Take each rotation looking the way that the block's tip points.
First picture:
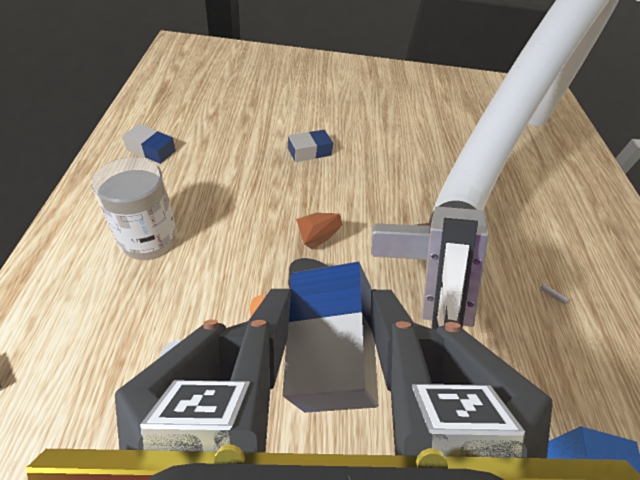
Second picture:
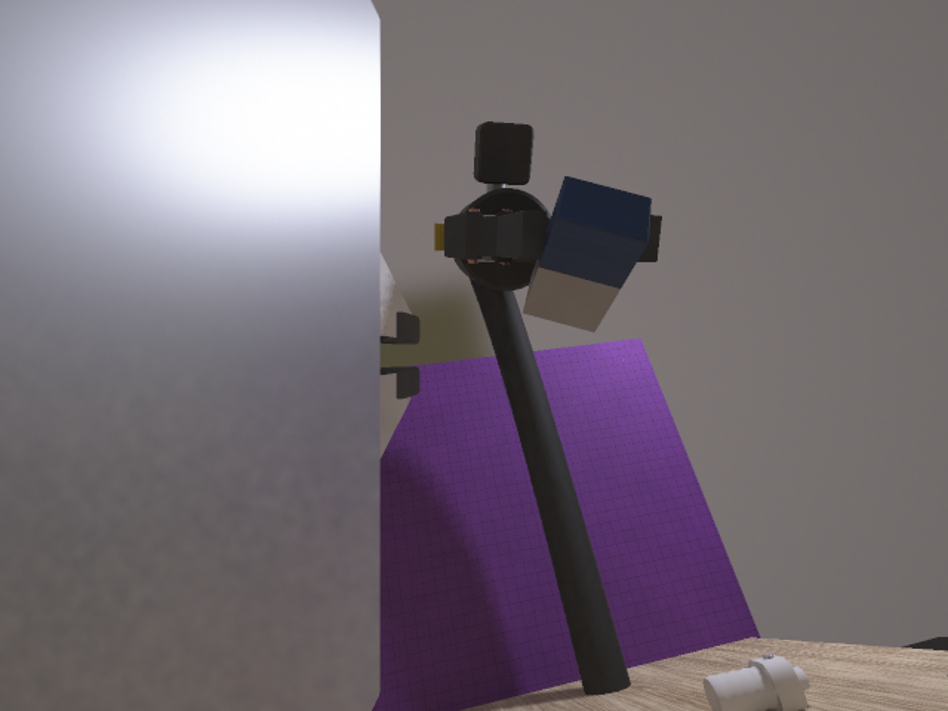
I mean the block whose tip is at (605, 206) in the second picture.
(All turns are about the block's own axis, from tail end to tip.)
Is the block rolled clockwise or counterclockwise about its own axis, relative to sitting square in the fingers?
Counterclockwise

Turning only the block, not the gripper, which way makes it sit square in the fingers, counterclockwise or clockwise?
Clockwise
